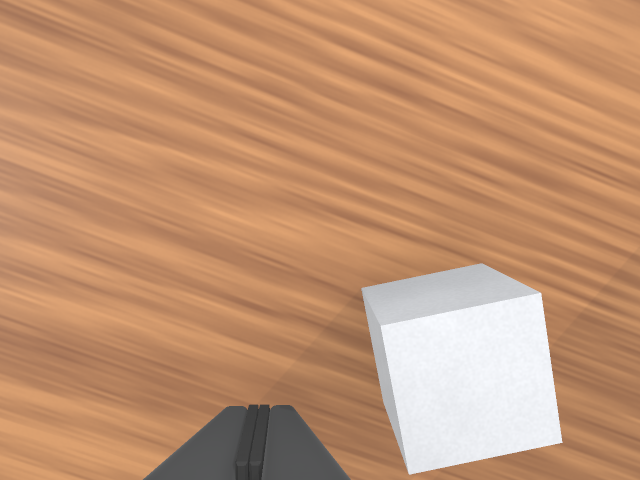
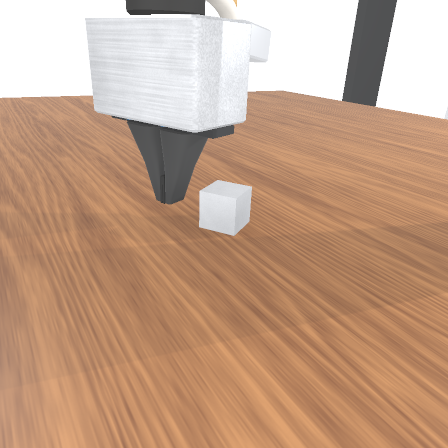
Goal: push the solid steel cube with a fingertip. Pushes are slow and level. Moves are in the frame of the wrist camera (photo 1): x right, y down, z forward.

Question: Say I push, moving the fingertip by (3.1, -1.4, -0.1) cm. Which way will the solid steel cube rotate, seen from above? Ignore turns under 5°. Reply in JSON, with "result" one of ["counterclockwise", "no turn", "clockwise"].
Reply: {"result": "no turn"}

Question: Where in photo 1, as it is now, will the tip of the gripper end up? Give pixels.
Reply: (402, 376)

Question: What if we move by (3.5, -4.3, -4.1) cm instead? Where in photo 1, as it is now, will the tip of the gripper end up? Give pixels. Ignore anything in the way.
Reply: (476, 251)

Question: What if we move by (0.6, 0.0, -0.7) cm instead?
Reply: (284, 453)

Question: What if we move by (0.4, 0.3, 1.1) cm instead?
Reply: (281, 434)

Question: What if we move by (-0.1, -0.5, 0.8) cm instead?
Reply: (260, 406)

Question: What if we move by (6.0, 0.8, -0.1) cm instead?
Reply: (532, 479)

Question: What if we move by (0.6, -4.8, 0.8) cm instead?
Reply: (290, 223)
